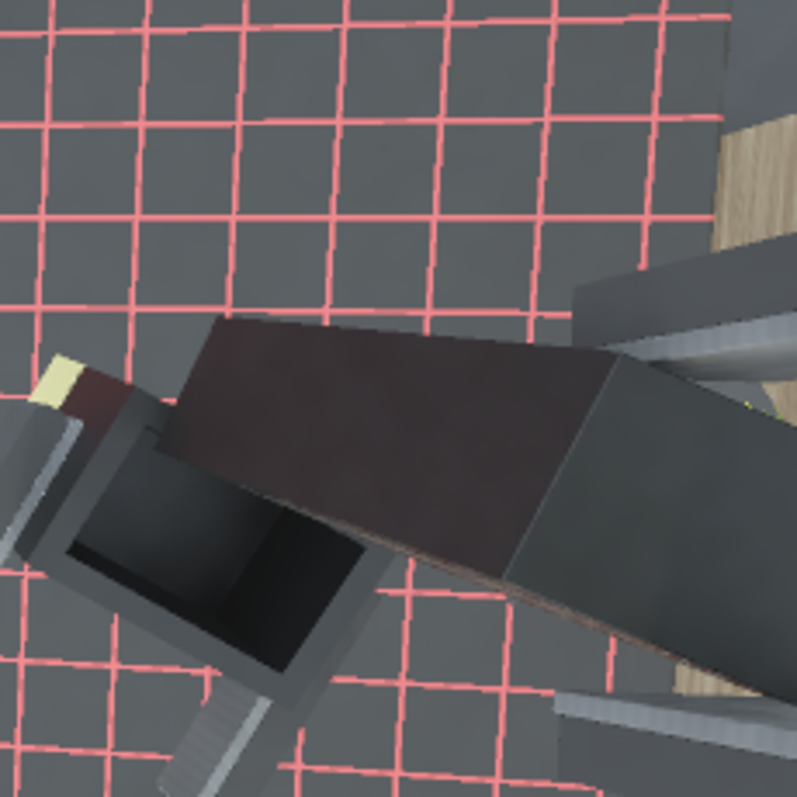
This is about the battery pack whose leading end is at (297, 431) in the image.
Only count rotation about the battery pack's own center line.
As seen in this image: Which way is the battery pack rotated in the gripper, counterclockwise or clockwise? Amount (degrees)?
21° clockwise
